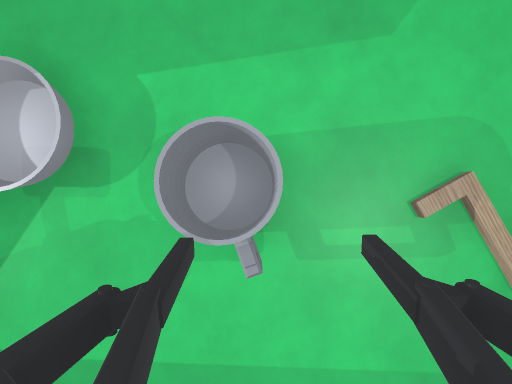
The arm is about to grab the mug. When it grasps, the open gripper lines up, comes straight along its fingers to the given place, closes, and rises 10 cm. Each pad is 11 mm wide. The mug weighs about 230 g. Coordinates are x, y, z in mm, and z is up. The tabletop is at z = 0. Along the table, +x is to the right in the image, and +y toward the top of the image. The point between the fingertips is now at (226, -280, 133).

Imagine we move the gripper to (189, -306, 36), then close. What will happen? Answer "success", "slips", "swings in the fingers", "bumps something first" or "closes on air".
success

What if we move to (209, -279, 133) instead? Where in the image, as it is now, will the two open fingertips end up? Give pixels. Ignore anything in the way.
(161, 244) and (328, 241)

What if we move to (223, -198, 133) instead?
(189, 89) and (354, 86)
